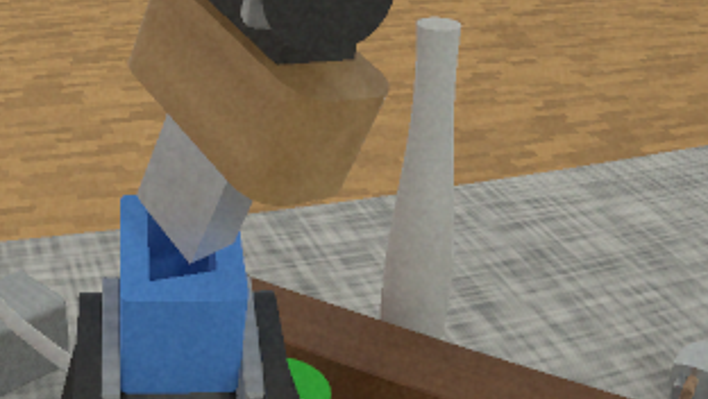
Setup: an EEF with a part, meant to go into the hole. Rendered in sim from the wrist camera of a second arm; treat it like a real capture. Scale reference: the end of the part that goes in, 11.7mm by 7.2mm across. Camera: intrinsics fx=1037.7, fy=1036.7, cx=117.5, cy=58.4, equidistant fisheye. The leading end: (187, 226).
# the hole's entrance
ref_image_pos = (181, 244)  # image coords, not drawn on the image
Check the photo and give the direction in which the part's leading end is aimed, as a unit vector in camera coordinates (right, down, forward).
[-0.28, 0.83, 0.48]
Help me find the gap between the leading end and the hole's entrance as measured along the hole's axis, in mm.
5.2 mm
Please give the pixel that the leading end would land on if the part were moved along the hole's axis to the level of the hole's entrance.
(185, 259)
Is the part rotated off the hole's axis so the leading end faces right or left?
left
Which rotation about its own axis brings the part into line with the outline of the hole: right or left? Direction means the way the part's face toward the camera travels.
left
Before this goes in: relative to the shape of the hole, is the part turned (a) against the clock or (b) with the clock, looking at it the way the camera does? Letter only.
a
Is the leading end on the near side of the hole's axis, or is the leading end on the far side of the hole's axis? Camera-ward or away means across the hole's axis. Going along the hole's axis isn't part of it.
near side
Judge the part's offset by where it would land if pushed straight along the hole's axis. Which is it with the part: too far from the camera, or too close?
Too close to the camera, 2.6 mm.
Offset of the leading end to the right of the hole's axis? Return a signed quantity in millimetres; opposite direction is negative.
0.6
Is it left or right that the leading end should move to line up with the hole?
left
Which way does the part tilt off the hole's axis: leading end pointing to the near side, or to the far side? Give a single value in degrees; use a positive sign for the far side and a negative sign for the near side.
-3
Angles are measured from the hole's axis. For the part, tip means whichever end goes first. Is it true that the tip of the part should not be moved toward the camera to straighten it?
Yes
